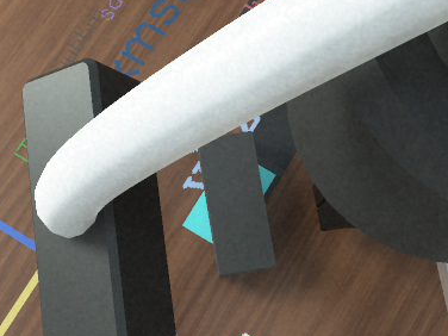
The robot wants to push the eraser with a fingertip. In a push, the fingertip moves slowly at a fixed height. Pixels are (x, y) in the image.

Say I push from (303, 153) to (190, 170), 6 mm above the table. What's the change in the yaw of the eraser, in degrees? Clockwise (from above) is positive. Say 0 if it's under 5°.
-54
